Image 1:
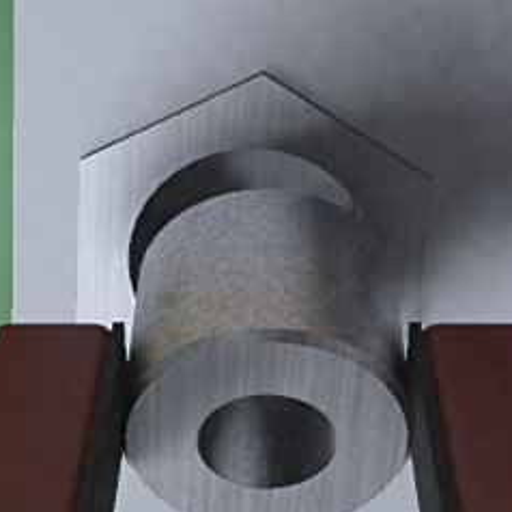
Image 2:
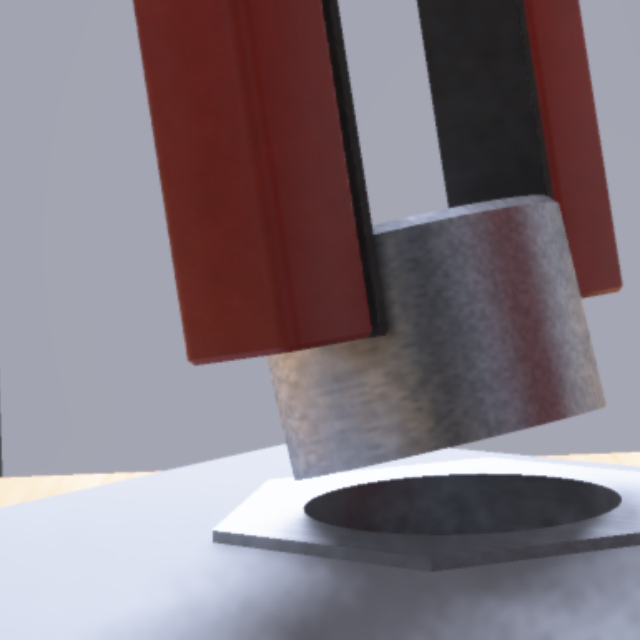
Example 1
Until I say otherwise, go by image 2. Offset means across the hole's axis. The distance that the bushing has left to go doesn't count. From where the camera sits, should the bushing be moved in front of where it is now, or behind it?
behind
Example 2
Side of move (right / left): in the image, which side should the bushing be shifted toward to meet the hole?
Right
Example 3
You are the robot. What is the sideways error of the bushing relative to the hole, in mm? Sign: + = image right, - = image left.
-1 mm
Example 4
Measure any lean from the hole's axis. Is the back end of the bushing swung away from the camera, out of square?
Yes
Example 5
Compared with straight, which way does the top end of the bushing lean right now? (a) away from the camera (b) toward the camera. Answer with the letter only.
a
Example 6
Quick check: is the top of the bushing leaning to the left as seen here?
Yes.
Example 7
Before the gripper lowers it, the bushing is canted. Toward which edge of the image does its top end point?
Left
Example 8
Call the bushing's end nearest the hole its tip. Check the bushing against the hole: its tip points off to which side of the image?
Right
